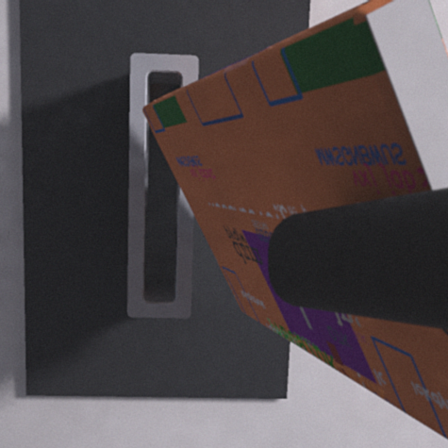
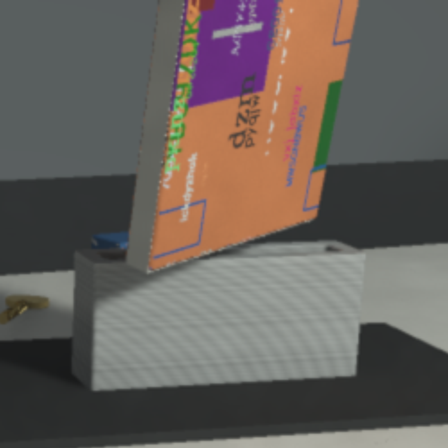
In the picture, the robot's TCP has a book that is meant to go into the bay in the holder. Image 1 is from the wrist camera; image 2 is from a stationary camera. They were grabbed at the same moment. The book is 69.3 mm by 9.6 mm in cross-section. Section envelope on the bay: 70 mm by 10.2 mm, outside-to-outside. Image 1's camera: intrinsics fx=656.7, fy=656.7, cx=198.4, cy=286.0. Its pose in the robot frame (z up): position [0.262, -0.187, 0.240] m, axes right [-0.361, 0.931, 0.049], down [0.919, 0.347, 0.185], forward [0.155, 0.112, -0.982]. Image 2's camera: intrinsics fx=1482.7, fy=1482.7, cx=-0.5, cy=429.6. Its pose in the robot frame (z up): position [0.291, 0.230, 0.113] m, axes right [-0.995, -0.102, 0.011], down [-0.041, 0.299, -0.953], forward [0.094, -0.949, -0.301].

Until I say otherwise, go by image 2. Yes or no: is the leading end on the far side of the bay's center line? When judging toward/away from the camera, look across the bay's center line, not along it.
No
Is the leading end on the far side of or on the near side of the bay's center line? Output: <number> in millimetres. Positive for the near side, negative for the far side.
14.4
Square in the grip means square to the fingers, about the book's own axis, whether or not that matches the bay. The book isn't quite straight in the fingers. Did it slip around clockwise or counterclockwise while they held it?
It slipped around counterclockwise, 29 degrees.
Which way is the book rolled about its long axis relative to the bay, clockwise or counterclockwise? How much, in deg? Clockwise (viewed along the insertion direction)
29° counterclockwise
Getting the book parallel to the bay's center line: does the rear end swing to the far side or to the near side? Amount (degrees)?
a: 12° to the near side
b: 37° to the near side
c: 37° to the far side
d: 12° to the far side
d
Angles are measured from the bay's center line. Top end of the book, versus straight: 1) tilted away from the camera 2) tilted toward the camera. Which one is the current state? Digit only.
2
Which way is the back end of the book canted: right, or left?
It's canted right.
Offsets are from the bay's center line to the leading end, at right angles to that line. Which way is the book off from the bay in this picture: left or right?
right
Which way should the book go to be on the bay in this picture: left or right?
left
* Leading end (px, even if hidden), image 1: [207, 208]
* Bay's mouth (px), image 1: [161, 190]
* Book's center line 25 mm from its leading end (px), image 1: [234, 214]
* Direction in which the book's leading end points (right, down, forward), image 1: [-0.27, -0.17, 0.95]
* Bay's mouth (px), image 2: [220, 251]
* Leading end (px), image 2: [224, 240]
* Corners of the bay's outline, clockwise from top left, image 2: [95, 252], [327, 244], [343, 250], [106, 259]
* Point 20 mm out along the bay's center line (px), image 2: [224, 180]
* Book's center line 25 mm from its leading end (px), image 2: [239, 151]
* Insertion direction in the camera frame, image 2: [-0.01, 0.95, 0.30]
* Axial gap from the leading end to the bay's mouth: 5.9 mm
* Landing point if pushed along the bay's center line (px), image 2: [223, 261]
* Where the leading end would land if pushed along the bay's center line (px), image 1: [206, 207]
